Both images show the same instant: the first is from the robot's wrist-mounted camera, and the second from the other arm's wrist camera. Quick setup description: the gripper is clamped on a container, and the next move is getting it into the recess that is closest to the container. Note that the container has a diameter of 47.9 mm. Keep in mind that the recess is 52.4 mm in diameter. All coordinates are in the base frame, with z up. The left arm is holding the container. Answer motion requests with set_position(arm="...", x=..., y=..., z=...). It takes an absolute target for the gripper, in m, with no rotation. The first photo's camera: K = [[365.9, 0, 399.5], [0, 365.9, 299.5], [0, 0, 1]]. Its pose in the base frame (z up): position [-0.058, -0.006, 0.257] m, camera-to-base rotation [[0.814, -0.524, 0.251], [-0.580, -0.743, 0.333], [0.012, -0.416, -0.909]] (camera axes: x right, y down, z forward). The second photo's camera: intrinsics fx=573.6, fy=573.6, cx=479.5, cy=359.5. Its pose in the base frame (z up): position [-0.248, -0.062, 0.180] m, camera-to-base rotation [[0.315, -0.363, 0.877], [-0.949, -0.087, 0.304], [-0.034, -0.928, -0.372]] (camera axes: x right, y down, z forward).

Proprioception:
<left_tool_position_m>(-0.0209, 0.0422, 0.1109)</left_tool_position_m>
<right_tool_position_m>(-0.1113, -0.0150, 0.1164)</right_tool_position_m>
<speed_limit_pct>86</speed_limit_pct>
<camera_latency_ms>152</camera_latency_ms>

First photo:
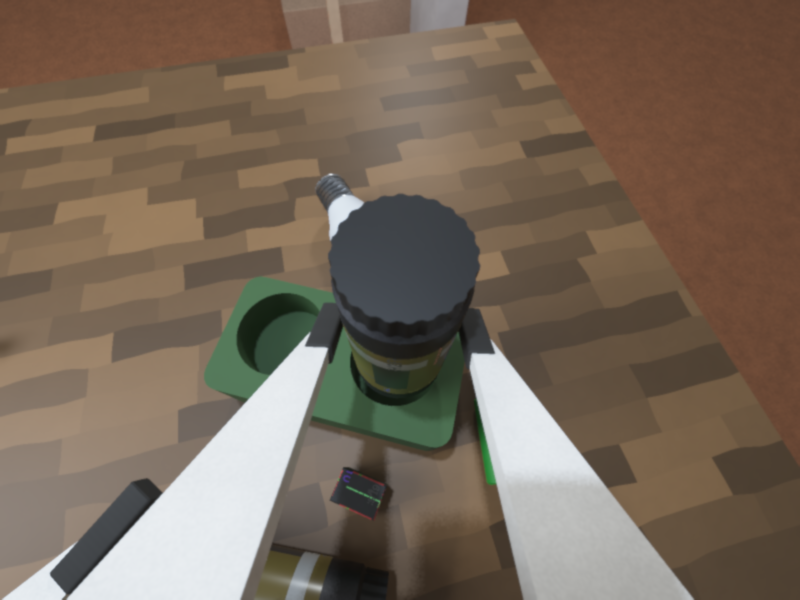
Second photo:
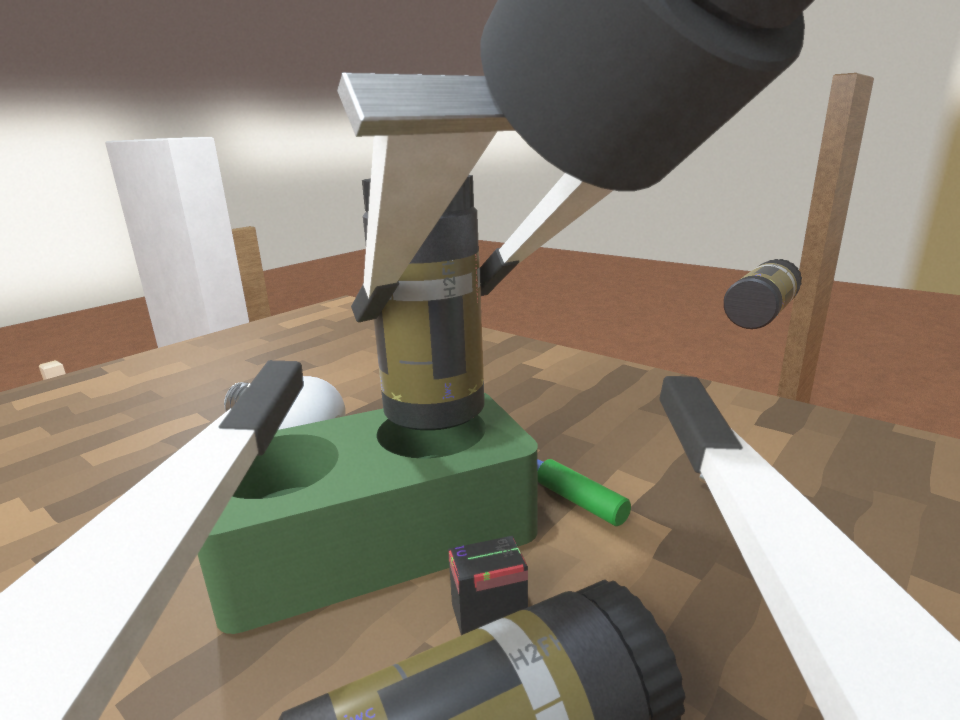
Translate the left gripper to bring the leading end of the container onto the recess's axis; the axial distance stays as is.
set_position(arm="left", x=-0.0228, y=0.0437, z=0.1109)
